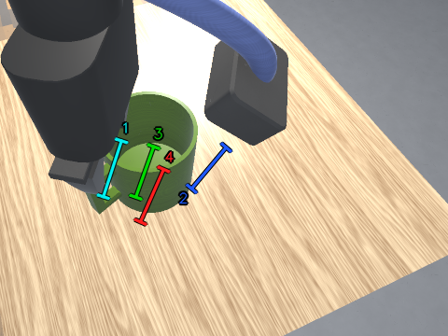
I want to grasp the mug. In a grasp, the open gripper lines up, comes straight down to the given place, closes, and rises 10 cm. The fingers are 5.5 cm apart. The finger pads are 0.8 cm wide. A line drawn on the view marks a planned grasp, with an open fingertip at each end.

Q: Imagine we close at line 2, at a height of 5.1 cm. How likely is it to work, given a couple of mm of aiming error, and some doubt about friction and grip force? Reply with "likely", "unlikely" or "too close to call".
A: unlikely
